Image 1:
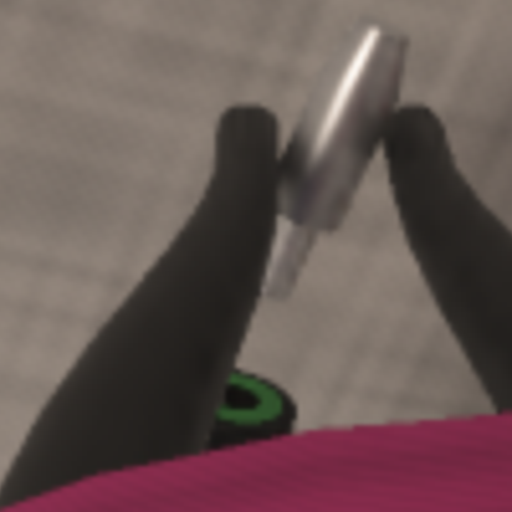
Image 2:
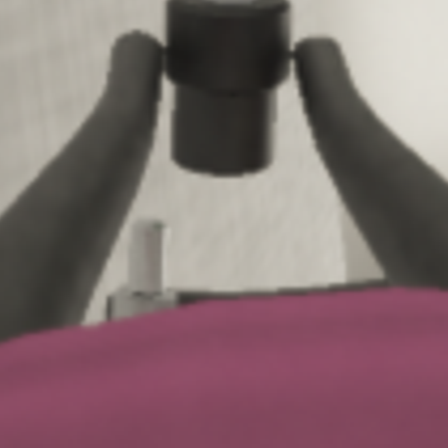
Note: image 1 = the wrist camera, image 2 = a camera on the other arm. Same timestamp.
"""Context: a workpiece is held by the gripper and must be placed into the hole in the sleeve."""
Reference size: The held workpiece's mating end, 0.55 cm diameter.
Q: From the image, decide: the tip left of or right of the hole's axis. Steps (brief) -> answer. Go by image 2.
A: Tip at x=149, y=220, hole at x=221, y=161
Gap along the axis ≈ 9.0 mm
Pushed straight in, it lands at x=151, y=161
Its miss has a component of 70.4 px left
Scale that way ≈ 7.11 px/mm
Offset = 70.4 / 7.11 = 9.9 mm
Final answer: Left
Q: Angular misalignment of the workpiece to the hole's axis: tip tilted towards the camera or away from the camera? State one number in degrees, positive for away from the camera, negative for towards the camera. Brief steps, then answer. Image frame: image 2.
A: Tip at x=149, y=220
10 mm back along its center line: x=145, y=287
If it were straight, that would be at x=147, y=283
The difference has a component of 5.3 px towards the camera
At about 2.79 px/mm, that's 5.3 / 2.79 = 1.9 mm
Its rear end leans asin(1.9 / 10) = 11° that way, so its tip points away from the camera
Final answer: 11
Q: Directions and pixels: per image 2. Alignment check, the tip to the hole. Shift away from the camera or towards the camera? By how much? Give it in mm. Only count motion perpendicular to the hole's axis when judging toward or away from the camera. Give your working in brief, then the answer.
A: Image 2: tip at x=149, y=220, hole at x=221, y=161
Image 1: tip at x=265, y=292, hole at x=233, y=397
Let g be the gap along the axis, d the offset away from image 2's camera, and s the offset to the right in image 2
s ≈ -9.9 mm
In image 2 it looks 9.0 mm out along the axis: 0.95 g - 0.32 d - 0.01 s = 9.0
In image 1 it looks 1.1 mm across the axis (right is positive): -1.0 d + 0.04 s = 1.1
Solving: g = 8.9 mm, d = -1.5 mm
Final answer: 1.5 mm away
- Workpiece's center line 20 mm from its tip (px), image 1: x=334, y=141
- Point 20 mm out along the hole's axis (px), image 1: x=268, y=236
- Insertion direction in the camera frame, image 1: [-0.20, 0.96, 0.19]
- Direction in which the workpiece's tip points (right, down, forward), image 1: [-0.38, 0.91, 0.17]
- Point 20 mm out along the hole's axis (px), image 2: x=215, y=288
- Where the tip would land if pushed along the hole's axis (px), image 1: x=250, y=360
